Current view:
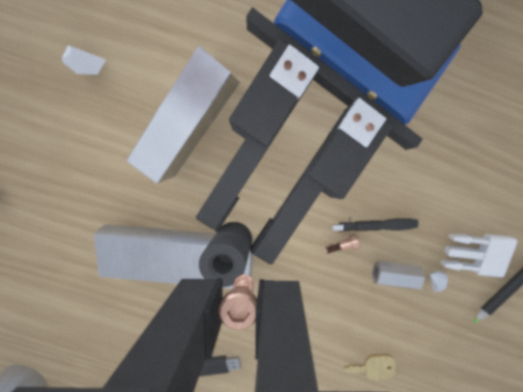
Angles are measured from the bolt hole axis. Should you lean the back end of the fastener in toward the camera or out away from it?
away
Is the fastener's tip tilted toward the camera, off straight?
No.
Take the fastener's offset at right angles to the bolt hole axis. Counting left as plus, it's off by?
-11.2 mm
